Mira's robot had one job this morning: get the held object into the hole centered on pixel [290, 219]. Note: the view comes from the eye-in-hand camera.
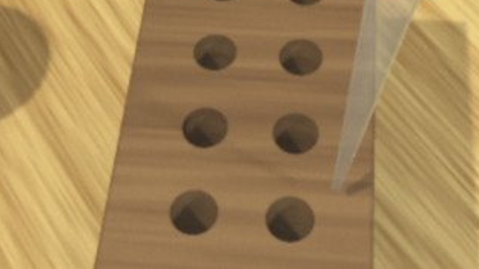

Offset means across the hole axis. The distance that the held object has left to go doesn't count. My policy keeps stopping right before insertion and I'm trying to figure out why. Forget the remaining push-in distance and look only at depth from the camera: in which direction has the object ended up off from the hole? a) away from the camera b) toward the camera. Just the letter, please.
a
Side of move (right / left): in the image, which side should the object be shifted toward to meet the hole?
Left
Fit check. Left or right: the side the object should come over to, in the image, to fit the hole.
Left
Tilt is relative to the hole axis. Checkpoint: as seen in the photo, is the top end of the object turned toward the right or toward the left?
right
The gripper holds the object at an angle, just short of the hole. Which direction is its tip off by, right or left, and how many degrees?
Left, 5.8 degrees
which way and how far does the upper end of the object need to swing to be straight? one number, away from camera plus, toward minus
+3.1°
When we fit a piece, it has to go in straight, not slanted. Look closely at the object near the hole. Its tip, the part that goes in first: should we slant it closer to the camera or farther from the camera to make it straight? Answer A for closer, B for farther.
A
